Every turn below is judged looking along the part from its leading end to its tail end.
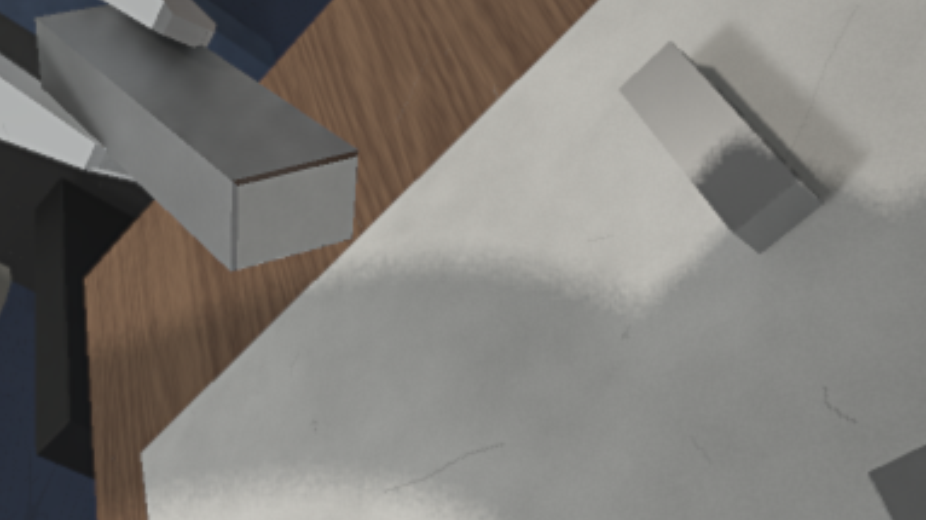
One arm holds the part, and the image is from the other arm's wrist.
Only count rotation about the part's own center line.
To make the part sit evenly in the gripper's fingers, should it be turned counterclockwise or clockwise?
clockwise
